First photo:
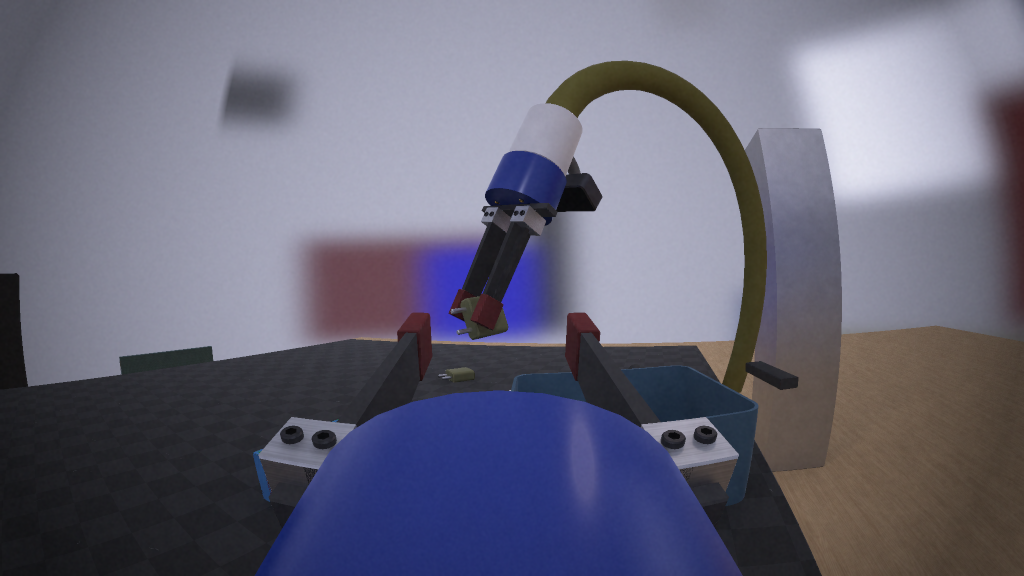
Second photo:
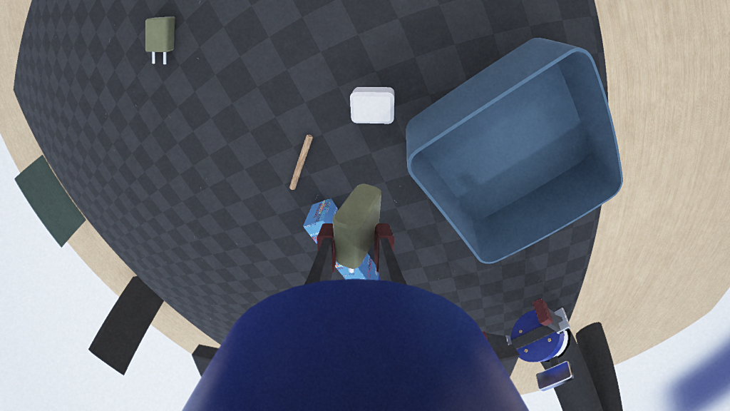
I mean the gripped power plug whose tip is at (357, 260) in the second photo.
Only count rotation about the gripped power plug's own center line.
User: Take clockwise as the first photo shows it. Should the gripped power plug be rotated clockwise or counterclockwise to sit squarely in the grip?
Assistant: clockwise

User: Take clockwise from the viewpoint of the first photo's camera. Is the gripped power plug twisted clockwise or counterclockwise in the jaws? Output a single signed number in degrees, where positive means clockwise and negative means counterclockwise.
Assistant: -25

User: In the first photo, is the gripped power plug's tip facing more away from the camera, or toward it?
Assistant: toward
